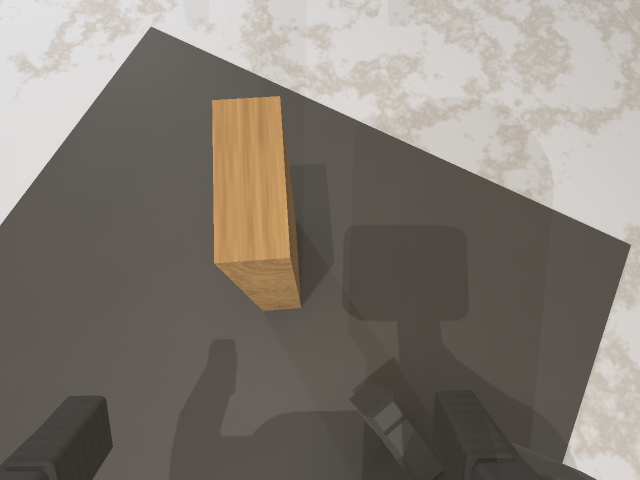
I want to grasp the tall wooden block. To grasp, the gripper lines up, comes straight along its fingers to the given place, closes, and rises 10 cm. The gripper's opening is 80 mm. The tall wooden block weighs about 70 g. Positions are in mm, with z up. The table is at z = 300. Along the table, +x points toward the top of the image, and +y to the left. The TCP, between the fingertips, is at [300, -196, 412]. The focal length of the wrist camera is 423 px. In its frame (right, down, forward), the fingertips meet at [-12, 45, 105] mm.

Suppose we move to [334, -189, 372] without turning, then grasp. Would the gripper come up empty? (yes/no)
yes

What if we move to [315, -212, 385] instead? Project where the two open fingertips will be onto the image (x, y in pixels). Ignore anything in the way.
[207, 359] and [457, 356]

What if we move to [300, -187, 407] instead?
[85, 419] and [394, 414]

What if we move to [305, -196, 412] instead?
[113, 399] and [431, 394]

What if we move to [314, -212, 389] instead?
[205, 363] and [463, 359]

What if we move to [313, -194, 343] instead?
[187, 365] and [380, 362]

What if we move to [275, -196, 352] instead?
[176, 472] and [393, 468]

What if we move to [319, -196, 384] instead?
[159, 345] and [404, 342]
